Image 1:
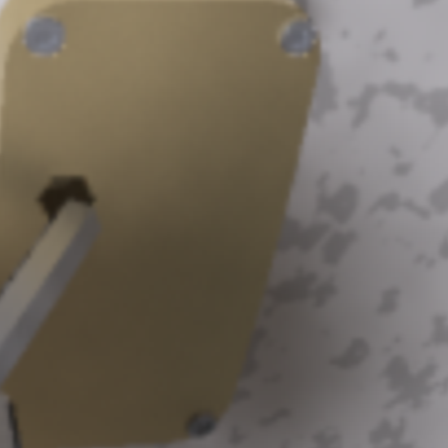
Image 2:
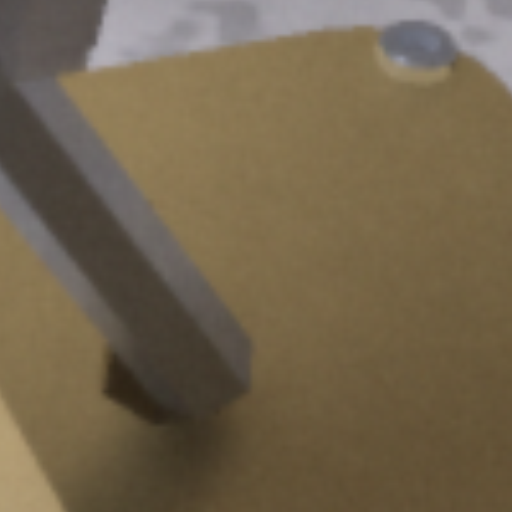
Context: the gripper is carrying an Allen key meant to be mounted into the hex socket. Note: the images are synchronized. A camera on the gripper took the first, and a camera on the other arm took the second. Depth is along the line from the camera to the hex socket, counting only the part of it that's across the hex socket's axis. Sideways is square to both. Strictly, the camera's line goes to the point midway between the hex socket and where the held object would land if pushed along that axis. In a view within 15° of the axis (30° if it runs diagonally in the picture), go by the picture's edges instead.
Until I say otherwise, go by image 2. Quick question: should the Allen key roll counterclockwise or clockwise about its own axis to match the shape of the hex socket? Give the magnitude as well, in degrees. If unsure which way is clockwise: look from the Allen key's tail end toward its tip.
0°

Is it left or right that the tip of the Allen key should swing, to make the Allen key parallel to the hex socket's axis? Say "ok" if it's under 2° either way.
Left

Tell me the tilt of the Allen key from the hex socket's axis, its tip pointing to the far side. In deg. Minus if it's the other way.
22

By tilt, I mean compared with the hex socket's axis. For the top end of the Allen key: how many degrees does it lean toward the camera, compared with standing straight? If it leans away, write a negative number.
+22°

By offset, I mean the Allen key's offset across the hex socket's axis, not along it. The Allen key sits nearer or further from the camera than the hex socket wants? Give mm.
Nearer, 1.0 mm.

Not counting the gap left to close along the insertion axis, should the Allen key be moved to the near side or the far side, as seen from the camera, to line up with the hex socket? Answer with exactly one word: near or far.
far

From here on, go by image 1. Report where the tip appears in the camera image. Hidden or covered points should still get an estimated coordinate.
[79, 219]

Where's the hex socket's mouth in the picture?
[65, 199]

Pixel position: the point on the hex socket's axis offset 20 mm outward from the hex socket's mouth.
[93, 274]

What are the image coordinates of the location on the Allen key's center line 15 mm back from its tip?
[43, 272]

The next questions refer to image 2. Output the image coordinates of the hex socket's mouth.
[161, 378]

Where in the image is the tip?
[206, 375]

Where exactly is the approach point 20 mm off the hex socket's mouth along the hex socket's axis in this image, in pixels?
[200, 172]

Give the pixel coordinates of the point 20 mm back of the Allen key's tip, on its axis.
[102, 240]

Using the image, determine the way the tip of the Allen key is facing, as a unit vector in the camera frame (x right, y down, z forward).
[0.53, 0.49, 0.69]

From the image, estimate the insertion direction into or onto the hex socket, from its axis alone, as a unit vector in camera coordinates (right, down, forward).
[0.02, 0.75, 0.66]

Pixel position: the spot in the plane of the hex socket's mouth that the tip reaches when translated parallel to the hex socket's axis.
[202, 395]

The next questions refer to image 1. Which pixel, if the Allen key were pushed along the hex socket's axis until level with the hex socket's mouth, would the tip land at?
[76, 212]

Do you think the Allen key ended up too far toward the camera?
No

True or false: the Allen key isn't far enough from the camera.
False
